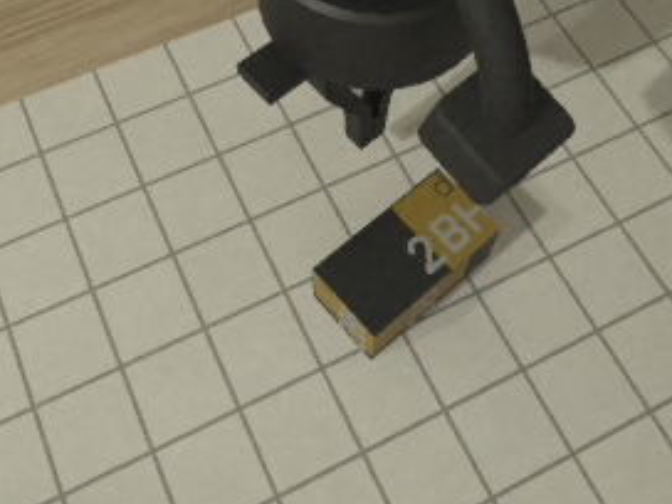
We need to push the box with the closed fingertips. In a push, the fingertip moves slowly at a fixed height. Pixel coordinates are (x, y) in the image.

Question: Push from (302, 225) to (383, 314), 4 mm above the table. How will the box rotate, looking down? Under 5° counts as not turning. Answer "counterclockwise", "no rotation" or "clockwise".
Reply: counterclockwise
